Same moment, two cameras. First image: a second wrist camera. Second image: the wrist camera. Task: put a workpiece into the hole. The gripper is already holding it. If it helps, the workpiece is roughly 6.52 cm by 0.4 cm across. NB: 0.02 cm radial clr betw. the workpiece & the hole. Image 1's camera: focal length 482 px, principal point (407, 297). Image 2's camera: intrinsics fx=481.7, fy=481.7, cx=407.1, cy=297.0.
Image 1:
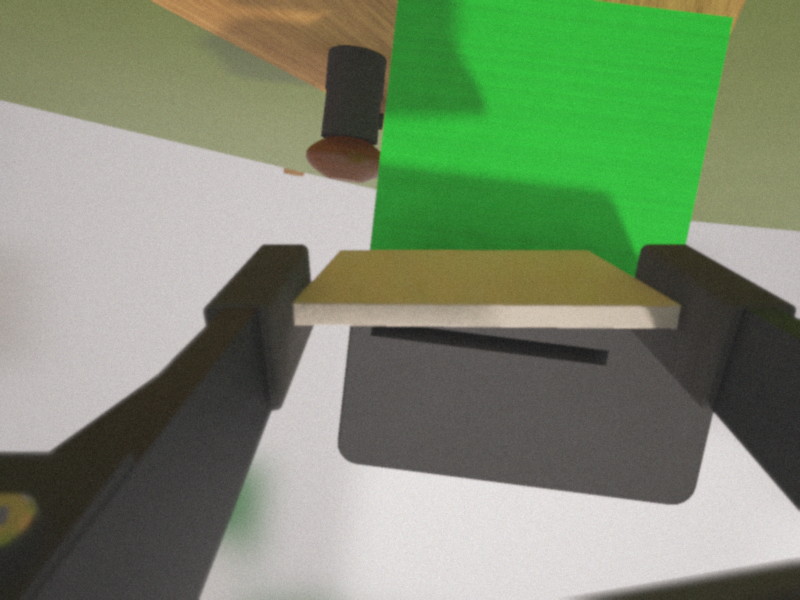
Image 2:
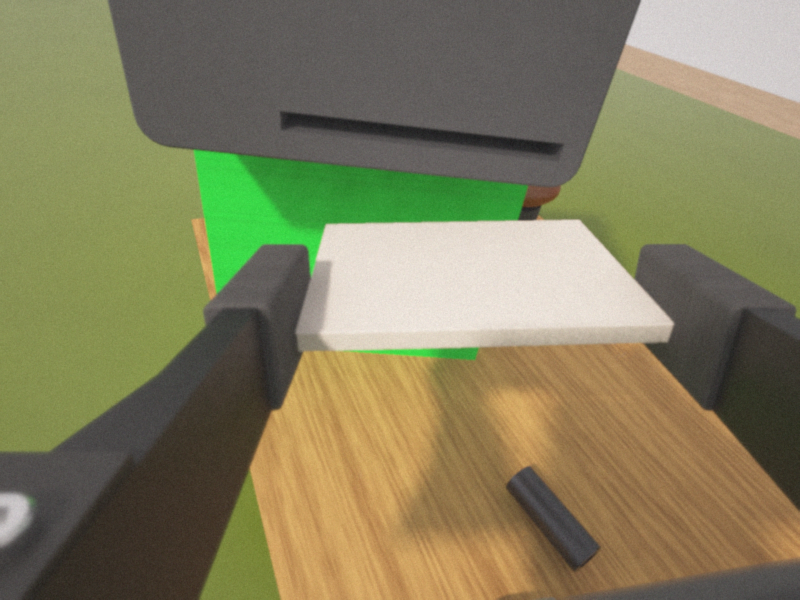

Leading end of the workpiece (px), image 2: (453, 229)
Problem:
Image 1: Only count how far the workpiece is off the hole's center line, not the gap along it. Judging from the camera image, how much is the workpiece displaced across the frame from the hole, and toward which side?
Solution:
7.8 mm toward the left
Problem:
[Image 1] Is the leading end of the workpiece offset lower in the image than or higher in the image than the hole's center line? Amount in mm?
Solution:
Higher, 23.6 mm
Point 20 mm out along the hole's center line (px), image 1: (501, 363)
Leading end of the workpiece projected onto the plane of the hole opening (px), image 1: (462, 257)
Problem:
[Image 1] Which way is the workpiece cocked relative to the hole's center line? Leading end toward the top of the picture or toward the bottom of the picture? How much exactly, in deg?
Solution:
Up, 8°
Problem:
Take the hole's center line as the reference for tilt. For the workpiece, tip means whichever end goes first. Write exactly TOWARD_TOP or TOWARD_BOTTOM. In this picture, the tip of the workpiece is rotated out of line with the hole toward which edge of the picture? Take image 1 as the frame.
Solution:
TOWARD_TOP
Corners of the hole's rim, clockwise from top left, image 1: (372, 320), (608, 350), (606, 365), (370, 335)
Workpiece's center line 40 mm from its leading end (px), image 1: (478, 301)
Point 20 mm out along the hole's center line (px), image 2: (430, 174)
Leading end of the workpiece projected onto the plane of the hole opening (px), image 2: (452, 226)
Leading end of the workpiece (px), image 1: (462, 257)
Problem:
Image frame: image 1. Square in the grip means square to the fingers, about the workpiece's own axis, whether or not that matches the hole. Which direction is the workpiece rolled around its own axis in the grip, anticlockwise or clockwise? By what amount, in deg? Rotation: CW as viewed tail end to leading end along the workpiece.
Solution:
0°
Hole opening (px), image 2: (425, 137)
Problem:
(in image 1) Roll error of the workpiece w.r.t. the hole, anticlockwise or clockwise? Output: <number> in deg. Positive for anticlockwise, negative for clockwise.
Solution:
7
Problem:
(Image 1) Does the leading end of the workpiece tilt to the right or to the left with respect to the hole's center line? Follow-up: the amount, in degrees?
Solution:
Right, 1°
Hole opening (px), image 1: (489, 343)
